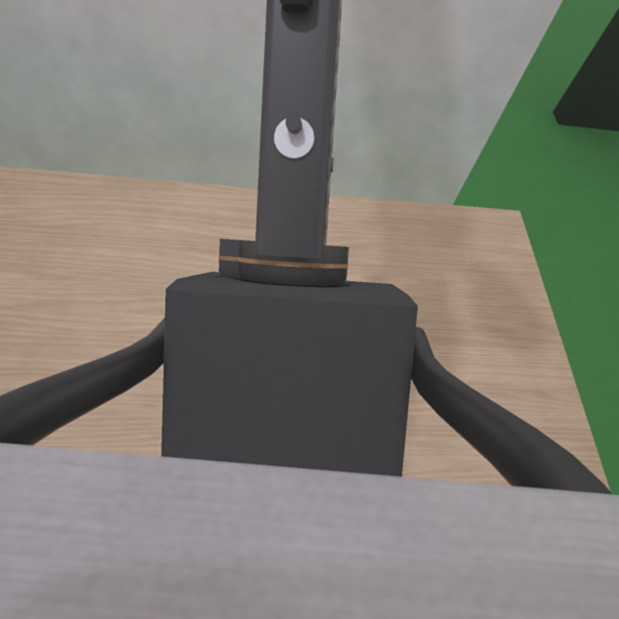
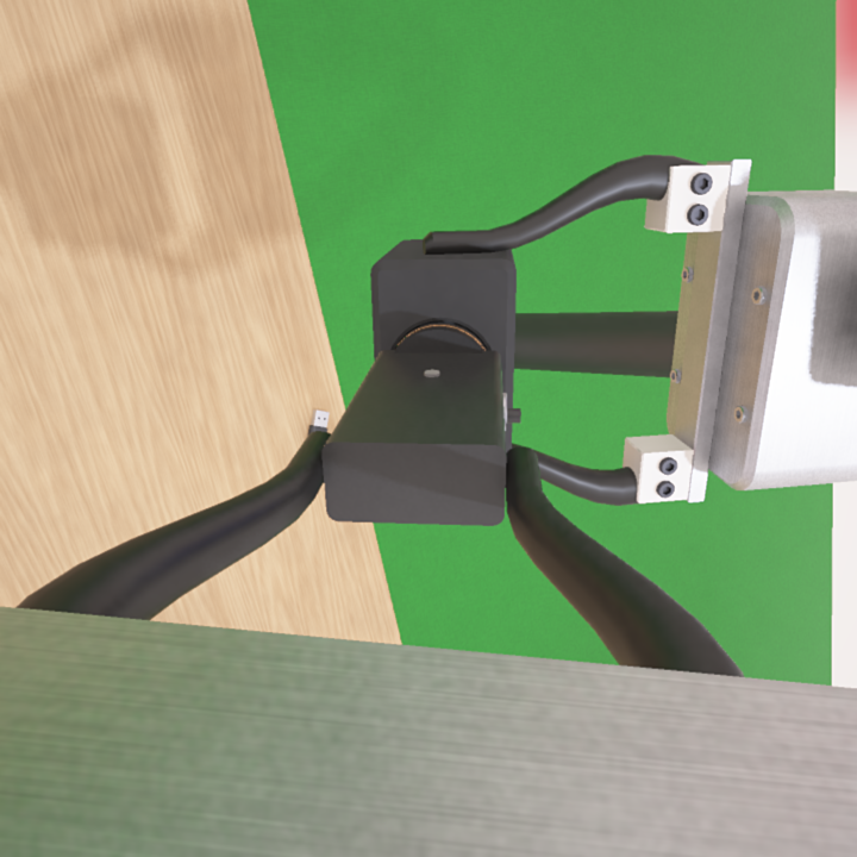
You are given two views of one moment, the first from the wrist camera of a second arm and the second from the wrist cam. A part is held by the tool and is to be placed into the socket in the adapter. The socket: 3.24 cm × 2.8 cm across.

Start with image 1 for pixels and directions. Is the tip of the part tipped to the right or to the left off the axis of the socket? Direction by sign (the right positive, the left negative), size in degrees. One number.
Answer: 0
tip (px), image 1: x=292, y=280
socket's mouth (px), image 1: x=291, y=281
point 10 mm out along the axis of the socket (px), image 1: x=294, y=241
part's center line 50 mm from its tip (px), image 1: x=304, y=74
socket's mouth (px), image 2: x=441, y=372
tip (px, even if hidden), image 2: x=441, y=372
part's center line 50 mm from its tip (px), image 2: x=424, y=440
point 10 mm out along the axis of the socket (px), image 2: x=438, y=383
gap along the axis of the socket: 0.2 mm
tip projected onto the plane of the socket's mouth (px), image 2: x=441, y=371
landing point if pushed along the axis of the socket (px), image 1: x=292, y=281
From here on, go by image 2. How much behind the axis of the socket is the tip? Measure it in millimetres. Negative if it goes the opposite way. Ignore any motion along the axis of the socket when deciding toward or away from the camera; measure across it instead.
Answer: -0.1
